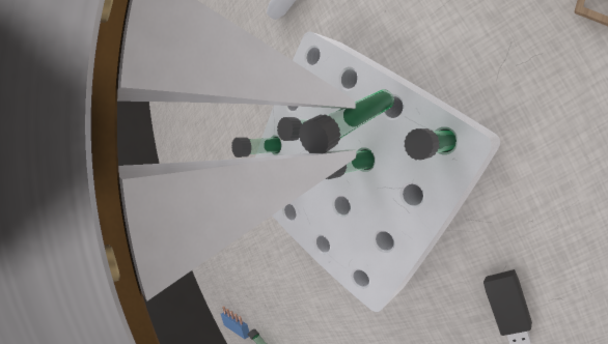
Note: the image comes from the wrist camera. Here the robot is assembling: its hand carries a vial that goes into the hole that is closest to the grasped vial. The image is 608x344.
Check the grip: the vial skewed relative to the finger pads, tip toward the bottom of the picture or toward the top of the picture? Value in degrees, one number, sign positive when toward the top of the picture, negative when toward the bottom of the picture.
17
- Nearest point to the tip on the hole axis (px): (381, 105)
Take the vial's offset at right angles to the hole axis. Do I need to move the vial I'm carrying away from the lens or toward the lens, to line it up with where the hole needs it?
I need to move it away from the lens.
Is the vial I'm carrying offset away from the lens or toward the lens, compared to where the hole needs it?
It's offset toward the lens.
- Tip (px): (385, 98)
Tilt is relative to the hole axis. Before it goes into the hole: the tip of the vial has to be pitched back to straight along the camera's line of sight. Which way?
Toward the lens
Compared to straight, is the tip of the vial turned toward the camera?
No
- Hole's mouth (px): (392, 107)
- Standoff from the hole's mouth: 10.2 mm
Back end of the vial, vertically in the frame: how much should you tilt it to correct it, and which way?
17°, up
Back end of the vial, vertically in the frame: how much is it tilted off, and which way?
17°, down
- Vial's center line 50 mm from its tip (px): (317, 135)
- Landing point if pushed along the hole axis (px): (396, 100)
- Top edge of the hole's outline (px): (393, 96)
